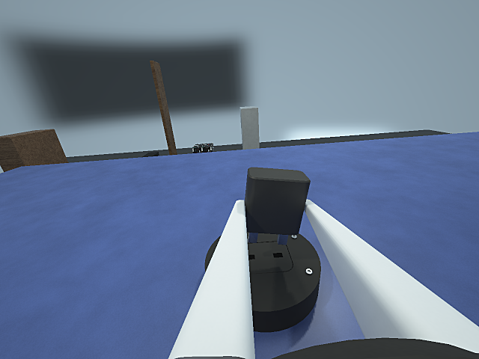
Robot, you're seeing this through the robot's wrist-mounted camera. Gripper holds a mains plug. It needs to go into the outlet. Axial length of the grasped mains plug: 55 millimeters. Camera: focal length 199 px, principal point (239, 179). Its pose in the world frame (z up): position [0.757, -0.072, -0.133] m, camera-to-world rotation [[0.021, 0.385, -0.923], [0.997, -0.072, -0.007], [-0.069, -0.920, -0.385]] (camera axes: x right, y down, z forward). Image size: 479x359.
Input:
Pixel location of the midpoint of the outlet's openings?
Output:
(264, 256)
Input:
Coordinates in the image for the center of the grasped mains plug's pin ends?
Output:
(266, 242)
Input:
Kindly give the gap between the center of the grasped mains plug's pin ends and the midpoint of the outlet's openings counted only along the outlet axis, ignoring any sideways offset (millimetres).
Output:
17 mm
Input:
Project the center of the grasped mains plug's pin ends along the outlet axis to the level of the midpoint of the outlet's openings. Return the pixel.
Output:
(267, 259)
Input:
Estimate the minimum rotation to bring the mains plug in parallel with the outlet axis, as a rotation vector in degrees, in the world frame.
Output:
[8, 1, 0]
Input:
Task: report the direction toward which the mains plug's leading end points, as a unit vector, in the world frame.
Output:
[0.01, -0.15, -0.99]
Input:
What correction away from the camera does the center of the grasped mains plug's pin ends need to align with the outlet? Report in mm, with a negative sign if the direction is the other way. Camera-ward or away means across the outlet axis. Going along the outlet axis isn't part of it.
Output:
+4
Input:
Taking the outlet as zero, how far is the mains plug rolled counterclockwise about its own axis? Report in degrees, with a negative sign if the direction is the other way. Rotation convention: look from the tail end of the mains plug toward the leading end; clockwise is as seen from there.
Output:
-1
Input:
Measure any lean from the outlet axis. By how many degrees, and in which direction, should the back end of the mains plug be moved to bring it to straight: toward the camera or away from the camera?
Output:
2°, toward the camera
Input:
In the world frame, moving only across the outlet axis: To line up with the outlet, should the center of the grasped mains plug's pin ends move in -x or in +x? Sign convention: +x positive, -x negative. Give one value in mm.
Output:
-4
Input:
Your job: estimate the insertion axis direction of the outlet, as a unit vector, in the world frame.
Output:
[0.00, 0.00, -1.00]
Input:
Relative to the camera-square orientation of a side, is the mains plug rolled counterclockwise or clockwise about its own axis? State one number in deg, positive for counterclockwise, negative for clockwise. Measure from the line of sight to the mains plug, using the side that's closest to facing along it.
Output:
+13
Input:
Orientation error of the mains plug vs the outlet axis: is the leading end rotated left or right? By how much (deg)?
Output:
left, 8°
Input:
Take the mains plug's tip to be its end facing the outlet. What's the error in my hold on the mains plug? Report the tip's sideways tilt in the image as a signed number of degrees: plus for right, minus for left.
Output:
-8°
